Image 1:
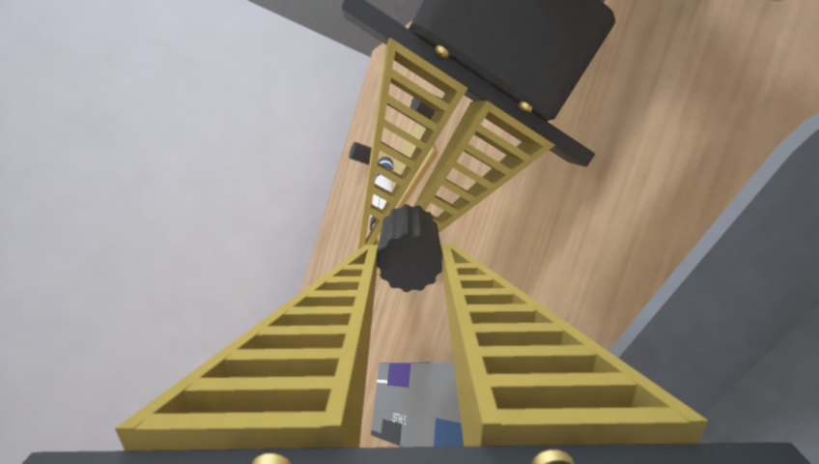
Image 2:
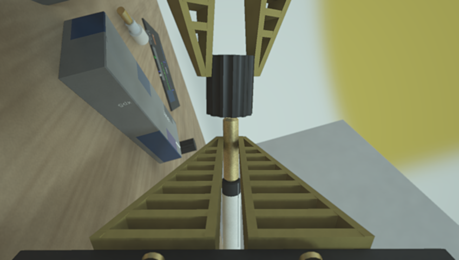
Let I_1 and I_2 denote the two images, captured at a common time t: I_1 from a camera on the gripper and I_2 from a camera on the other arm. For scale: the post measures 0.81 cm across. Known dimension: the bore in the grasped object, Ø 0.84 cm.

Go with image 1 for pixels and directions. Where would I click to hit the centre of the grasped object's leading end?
(409, 230)
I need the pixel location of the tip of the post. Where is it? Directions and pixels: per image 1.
(378, 267)
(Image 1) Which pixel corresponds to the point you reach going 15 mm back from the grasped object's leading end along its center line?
(409, 252)
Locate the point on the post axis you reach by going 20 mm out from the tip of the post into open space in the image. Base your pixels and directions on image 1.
(376, 298)
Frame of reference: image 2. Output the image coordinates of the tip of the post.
(230, 117)
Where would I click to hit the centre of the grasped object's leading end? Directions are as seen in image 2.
(229, 113)
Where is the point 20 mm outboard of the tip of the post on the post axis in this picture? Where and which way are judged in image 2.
(230, 75)
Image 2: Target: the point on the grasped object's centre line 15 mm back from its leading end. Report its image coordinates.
(229, 75)
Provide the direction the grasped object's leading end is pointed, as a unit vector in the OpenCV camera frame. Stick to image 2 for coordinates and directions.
[-0.02, 0.97, 0.26]
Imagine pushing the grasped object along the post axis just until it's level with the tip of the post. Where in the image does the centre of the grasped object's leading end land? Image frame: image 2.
(229, 127)
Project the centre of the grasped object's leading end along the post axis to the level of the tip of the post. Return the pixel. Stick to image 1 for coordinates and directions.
(408, 223)
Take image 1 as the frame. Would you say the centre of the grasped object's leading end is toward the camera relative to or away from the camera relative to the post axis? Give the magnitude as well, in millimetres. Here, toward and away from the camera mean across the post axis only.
17.1 mm toward
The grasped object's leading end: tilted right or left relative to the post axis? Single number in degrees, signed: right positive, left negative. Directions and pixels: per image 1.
+2
